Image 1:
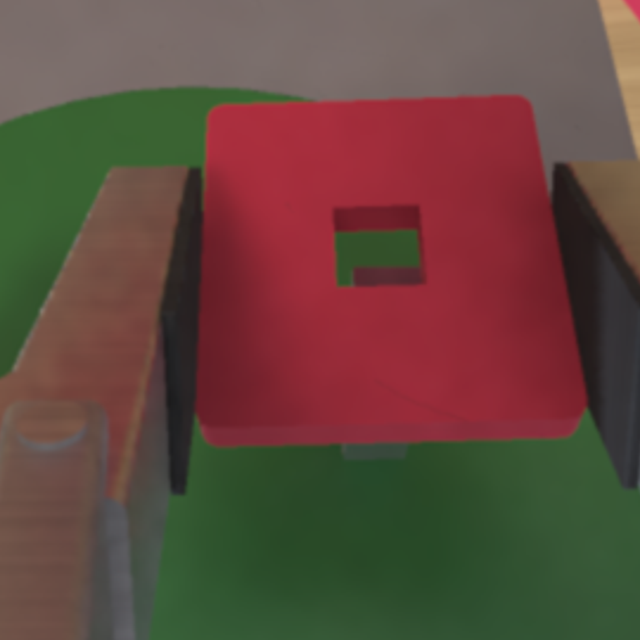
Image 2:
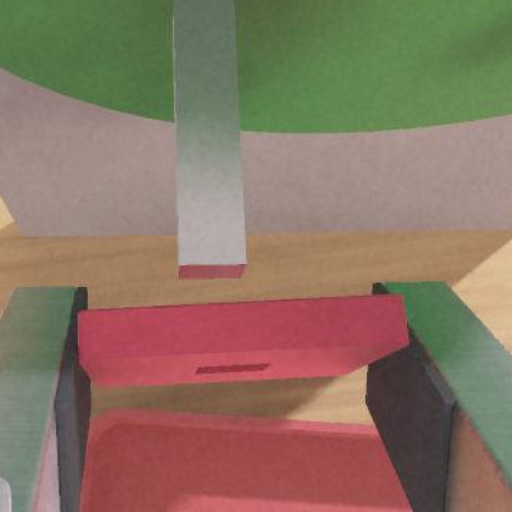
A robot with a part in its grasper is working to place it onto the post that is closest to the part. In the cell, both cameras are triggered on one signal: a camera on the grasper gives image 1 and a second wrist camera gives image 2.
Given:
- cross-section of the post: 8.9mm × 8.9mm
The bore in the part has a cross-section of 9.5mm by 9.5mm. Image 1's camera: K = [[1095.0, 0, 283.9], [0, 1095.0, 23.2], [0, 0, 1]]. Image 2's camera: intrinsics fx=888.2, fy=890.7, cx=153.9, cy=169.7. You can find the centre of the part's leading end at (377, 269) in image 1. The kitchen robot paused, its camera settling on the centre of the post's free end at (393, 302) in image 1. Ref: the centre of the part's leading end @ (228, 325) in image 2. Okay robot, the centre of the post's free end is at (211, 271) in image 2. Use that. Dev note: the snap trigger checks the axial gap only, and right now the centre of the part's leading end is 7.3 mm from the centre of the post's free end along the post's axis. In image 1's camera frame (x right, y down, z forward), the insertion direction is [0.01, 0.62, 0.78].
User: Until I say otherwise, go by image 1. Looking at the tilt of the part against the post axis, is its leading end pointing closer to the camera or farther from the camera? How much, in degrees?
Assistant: 0 degrees
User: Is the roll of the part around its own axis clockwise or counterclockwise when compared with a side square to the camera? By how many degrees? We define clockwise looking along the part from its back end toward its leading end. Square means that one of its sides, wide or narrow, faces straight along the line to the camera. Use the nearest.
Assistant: 6 degrees counterclockwise
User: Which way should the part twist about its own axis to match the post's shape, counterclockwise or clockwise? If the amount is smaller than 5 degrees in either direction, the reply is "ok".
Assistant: ok
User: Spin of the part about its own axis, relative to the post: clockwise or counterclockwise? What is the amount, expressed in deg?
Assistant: 0 degrees
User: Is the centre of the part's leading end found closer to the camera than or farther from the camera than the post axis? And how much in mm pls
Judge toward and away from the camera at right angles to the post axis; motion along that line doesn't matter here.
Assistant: 0 mm
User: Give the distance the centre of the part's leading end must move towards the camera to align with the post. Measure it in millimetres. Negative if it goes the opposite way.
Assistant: 0
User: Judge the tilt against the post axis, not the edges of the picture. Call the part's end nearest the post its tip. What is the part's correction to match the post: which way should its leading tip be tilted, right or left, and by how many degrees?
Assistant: Left, 2 degrees
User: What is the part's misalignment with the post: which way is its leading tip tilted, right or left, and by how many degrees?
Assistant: Right, 2 degrees
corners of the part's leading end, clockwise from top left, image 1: (212, 131), (524, 121), (580, 438), (200, 448)
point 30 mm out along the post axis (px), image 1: (415, 167)
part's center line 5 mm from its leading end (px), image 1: (378, 248)
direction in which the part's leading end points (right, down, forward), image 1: [0.05, 0.63, 0.78]
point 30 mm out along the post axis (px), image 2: (218, 506)
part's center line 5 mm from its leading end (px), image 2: (231, 363)
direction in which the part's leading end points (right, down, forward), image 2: [-0.05, -0.95, 0.31]
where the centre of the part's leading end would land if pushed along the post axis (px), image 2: (226, 272)
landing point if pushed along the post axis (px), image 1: (374, 297)
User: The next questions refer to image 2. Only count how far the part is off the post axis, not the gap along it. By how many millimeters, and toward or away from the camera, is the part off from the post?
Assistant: 1 mm away from the camera.
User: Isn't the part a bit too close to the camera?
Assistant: No
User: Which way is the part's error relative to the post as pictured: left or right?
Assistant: Right
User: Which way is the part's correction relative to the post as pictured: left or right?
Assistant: Left
